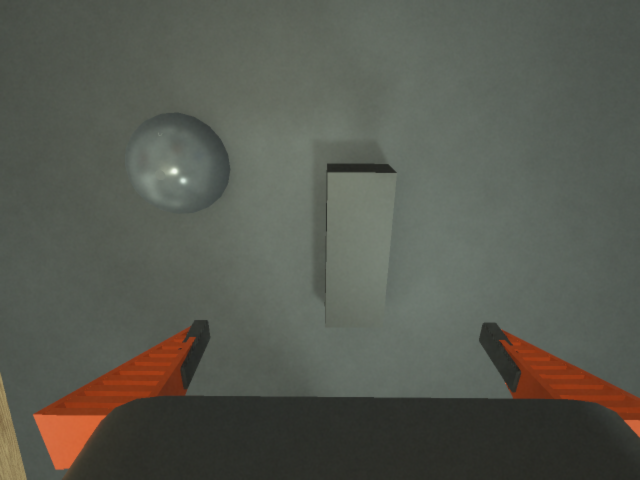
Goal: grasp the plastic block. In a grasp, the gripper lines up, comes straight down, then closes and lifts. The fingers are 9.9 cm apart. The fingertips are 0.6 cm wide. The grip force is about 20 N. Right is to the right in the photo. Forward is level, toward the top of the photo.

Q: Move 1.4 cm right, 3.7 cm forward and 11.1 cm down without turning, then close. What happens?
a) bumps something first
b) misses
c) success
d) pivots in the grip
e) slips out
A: c

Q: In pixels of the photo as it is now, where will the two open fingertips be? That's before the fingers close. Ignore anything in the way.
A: (277, 168) and (437, 170)

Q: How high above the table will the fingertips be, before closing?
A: 0.4 cm
